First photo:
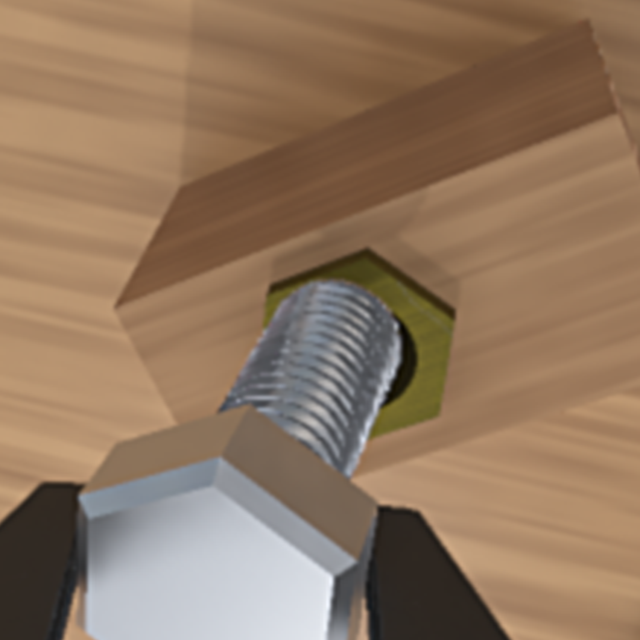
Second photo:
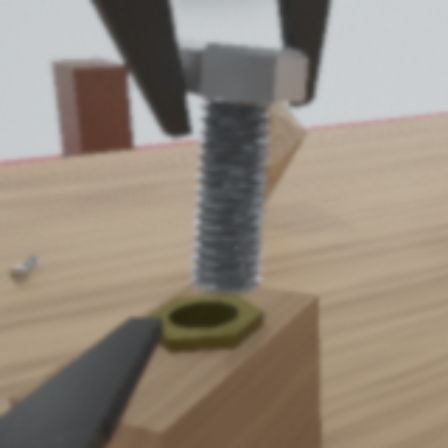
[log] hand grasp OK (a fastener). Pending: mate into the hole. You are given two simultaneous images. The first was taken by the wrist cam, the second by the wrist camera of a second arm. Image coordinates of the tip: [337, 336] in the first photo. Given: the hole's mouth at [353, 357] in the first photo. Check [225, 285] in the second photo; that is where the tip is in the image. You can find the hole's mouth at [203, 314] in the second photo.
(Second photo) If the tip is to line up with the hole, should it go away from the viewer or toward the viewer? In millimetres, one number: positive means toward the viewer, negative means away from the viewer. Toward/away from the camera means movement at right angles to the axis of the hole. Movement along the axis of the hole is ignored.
-7.0
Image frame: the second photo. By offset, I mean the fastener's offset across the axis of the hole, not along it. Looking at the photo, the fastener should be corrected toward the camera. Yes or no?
No
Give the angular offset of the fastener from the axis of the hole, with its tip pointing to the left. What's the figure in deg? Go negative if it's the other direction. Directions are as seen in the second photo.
+6
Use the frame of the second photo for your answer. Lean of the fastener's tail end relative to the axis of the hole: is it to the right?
Yes
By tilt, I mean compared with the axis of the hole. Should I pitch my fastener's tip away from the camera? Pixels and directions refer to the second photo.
Yes.
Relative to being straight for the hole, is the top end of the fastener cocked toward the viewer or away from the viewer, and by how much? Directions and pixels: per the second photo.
Away from the viewer, 4°
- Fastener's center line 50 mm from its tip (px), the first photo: [245, 521]
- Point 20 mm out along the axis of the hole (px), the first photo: [343, 420]
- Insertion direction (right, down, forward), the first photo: [0.15, -0.44, 0.88]
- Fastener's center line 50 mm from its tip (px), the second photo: [236, 106]
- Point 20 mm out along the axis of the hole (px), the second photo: [199, 249]
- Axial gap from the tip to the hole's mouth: 11.4 mm
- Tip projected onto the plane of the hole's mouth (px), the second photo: [227, 322]
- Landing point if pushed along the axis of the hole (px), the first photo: [344, 303]
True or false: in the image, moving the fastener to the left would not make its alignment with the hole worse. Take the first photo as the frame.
False
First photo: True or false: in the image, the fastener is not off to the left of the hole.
False
